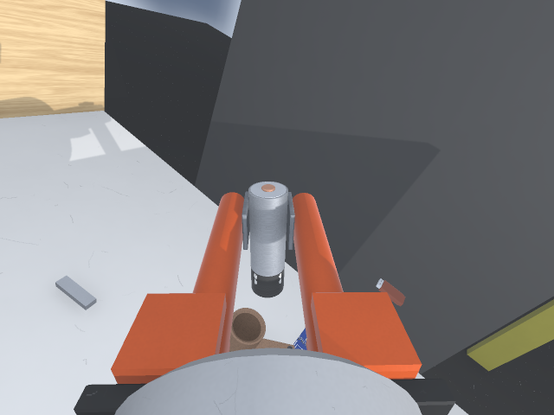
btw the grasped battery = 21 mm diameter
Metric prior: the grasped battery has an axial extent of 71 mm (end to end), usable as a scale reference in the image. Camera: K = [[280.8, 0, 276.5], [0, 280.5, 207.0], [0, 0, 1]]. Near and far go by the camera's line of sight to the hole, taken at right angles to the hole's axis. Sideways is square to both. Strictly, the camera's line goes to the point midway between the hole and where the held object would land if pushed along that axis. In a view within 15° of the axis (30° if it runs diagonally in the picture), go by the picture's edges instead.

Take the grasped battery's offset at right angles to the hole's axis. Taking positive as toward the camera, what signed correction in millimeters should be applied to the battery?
+2.9 mm
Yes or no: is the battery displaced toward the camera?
No
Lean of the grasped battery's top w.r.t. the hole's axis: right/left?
Left
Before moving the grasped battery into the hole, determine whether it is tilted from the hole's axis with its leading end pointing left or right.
Right
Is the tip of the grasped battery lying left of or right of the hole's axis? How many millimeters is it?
Left, 2.7 mm
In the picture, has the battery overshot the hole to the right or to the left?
It has overshot to the left.
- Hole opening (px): (248, 325)
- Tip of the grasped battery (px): (267, 285)
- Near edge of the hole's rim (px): (240, 337)
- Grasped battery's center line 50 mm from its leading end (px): (268, 221)
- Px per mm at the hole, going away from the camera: 1.2
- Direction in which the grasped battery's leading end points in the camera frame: [-0.02, 0.87, 0.50]
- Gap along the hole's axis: 44.7 mm
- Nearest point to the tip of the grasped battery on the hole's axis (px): (269, 291)
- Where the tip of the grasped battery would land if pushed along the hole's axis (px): (246, 319)
